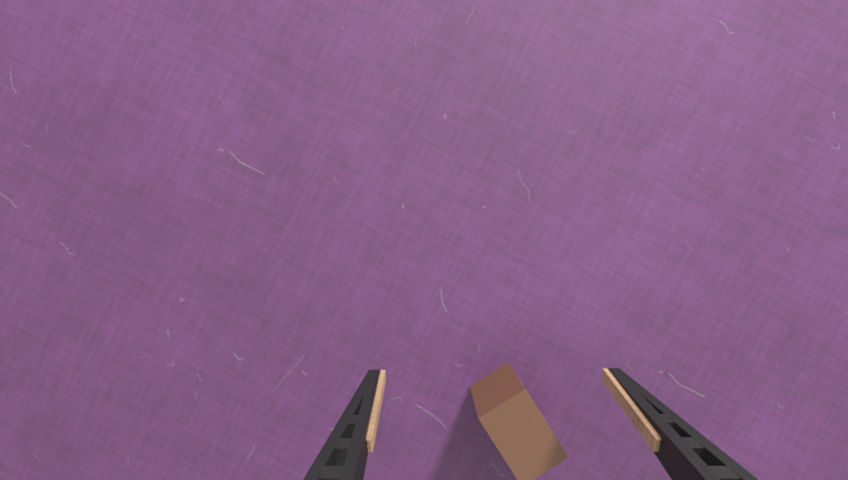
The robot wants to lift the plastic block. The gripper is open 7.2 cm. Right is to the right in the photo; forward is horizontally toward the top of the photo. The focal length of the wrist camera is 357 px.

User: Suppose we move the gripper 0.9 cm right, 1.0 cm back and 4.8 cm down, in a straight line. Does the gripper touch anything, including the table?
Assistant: Yes.
